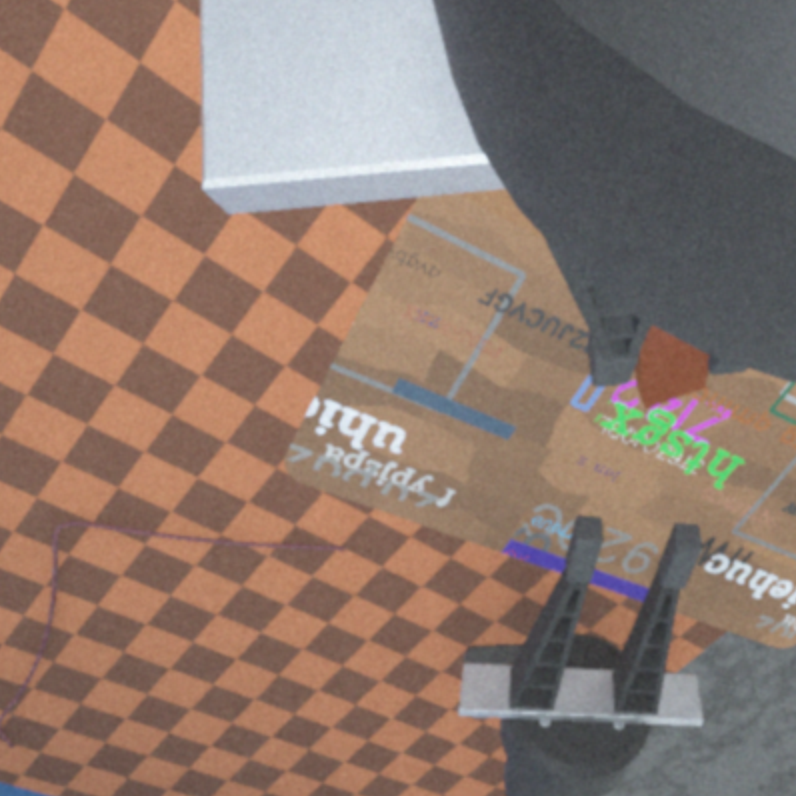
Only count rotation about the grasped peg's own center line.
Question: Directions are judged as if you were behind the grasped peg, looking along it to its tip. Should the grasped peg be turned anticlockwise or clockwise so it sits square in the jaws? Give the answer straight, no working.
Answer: clockwise
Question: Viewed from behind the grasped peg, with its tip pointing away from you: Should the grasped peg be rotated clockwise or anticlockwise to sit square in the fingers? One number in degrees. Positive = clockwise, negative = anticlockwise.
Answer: 13
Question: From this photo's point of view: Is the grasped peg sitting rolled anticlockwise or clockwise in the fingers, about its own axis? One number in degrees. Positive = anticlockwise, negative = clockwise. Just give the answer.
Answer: 13
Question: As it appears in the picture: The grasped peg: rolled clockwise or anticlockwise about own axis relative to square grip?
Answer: anticlockwise
